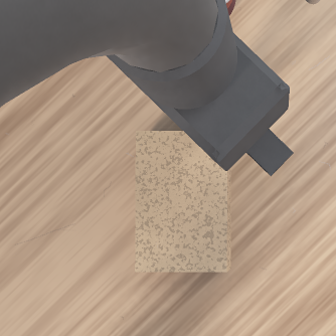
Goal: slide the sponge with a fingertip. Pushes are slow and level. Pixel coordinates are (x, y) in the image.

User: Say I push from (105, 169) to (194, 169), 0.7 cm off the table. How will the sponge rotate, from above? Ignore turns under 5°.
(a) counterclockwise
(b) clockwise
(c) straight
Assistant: b
